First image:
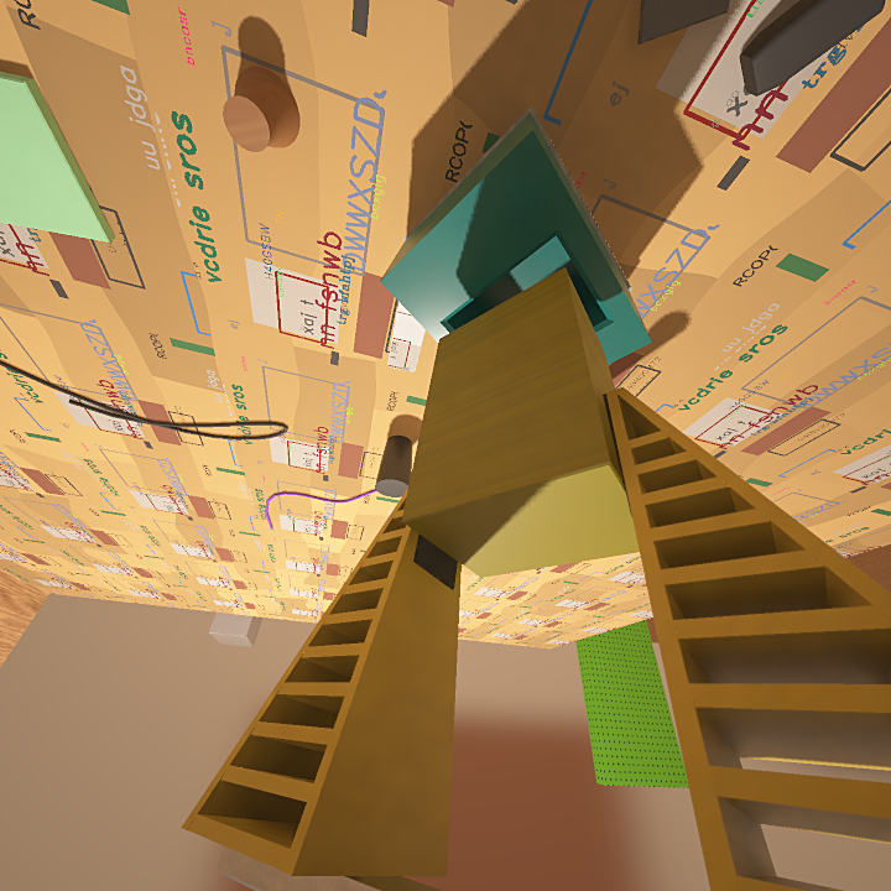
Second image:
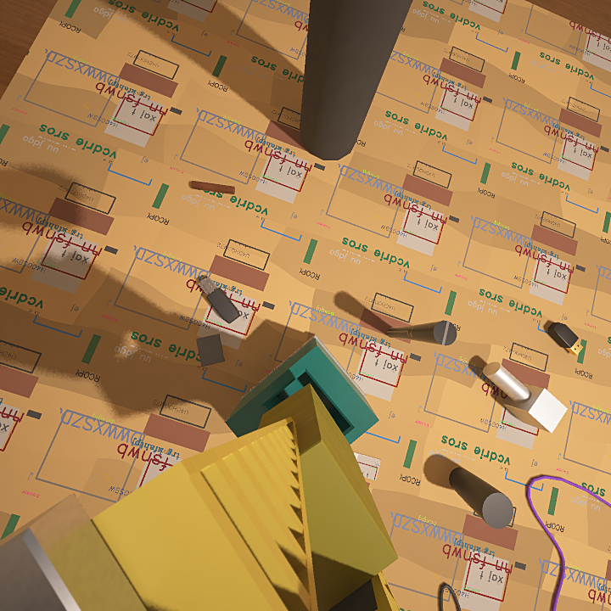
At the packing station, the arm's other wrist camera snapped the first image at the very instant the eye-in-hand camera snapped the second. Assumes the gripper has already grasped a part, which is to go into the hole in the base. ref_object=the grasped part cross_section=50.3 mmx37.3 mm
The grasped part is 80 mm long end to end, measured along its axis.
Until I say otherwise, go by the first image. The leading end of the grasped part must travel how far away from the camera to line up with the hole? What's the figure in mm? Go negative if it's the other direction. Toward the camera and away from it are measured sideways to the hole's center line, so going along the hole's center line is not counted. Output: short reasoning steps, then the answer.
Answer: The first image: leading end at (520, 344), hole at (524, 321)
The second image: leading end at (307, 430), hole at (307, 416)
Let g be the gap along the axis, d the offset away from the first image's camera, and s the offset to the right in the first image
s ≈ -1.4 mm
In the first image it looks 8.1 mm out along the axis: 0.47 g + 0.88 d + 0.01 s = 8.1
In the second image it looks -0.3 mm across the axis (right is positive): 0.99 d - 0.12 s = -0.3
Solving: g = 18.1 mm, d = -0.5 mm
=> 0.5
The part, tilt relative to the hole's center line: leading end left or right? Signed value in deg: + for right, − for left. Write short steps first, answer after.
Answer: Leading end at (520, 344)
50 mm back along its center line: (524, 442)
If it were straight, that would be at (520, 435)
The difference has a component of 4.8 px right
At about 3.48 px/mm, that's 4.8 / 3.48 = 1.4 mm
Its back end leans asin(1.4 / 50) = 2° that way, so its leading end points left
=> -2
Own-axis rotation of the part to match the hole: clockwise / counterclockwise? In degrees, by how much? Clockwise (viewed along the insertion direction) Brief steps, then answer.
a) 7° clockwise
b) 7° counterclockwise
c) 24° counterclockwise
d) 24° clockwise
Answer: Across its leading end, its midline runs from (466, 371) to (584, 312)
Matched to the hole, that would run from (470, 375) to (581, 306)
So it's rolled about 7° clockwise
=> b
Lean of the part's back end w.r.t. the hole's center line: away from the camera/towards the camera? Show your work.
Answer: Leading end at (520, 344)
50 mm back along its center line: (524, 442)
If it were straight, that would be at (520, 435)
The difference has a component of 6.4 px away from the camera
At about 2.42 px/mm, that's 6.4 / 2.42 = 2.6 mm
Its back end leans asin(2.6 / 50) = 3° that way, so its leading end points towards the camera
=> Away
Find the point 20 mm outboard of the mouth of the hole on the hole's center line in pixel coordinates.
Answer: (524, 347)
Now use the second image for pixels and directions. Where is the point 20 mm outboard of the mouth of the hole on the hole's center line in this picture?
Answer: (307, 429)
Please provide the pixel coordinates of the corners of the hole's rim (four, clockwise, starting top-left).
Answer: (264, 406), (305, 371), (351, 427), (309, 461)
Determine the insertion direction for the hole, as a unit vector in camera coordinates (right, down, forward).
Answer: [0.01, 0.01, 1.00]
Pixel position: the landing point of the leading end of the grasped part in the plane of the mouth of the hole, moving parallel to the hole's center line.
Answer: (307, 418)
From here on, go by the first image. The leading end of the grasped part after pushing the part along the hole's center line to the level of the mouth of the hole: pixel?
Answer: (520, 321)
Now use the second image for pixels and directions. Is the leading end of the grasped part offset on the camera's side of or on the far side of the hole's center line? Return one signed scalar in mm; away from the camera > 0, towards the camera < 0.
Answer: 1.4
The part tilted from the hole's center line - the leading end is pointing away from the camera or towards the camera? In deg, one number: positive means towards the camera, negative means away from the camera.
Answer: -2
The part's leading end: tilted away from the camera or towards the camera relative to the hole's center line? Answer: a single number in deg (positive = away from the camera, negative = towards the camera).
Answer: 2
